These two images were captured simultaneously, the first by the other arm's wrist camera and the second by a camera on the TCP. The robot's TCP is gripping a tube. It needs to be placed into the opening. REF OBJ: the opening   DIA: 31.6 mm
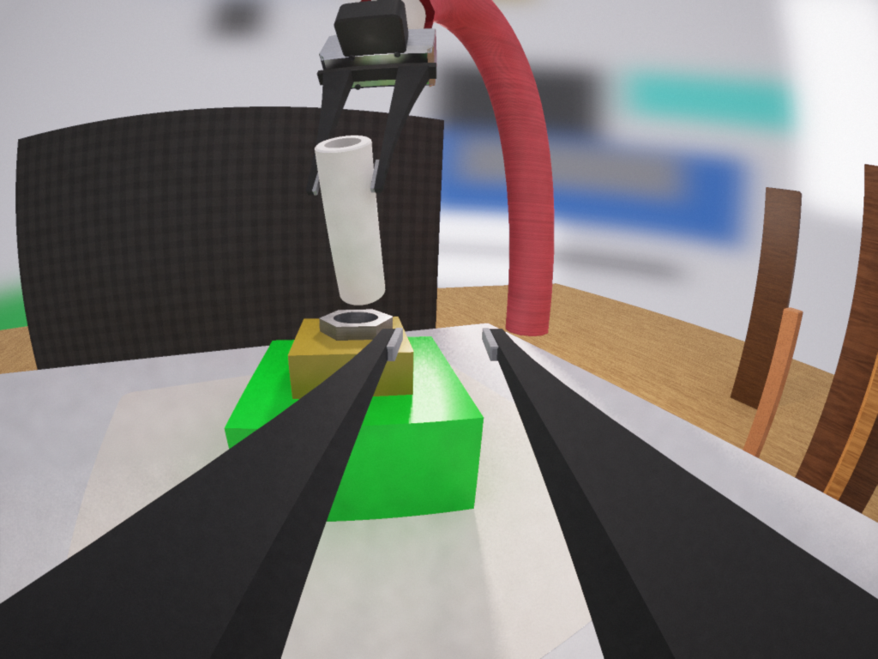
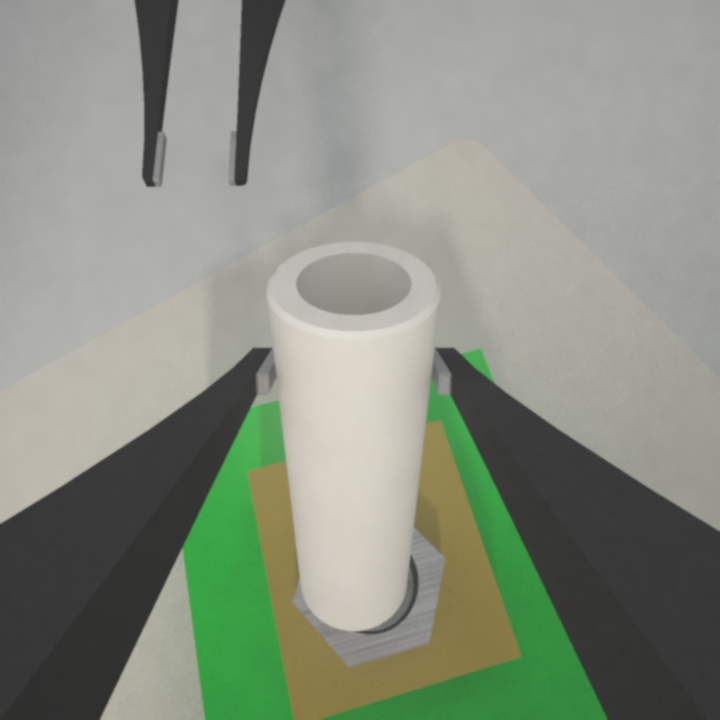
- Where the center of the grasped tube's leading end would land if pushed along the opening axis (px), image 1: (362, 317)
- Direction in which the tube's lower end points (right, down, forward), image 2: [0.00, 0.77, 0.63]
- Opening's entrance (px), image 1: (355, 317)
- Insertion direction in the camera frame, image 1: [-0.04, 0.96, 0.29]
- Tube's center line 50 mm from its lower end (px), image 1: (352, 224)

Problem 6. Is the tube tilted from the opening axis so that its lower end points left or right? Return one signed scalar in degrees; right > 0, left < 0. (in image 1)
7
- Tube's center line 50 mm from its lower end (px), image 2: (353, 467)
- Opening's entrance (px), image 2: (370, 580)

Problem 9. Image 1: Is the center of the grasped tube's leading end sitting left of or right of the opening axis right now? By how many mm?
Right, 4.7 mm

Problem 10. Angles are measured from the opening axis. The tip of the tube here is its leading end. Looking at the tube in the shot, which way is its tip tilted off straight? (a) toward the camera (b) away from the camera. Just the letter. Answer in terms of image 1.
b

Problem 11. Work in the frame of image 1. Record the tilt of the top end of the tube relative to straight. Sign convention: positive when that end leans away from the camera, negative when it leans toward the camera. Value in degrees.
-26°
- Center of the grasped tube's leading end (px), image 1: (362, 290)

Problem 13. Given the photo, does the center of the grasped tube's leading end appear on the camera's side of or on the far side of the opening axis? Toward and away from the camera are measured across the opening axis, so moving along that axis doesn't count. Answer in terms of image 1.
Camera's side

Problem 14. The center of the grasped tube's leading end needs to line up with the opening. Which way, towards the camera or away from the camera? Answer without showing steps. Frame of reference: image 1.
Away
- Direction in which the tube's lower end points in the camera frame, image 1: [0.00, 0.73, 0.68]
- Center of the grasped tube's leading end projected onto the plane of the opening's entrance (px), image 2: (354, 579)
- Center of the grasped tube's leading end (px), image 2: (353, 576)
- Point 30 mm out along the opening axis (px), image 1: (355, 274)
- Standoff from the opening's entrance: 19.1 mm
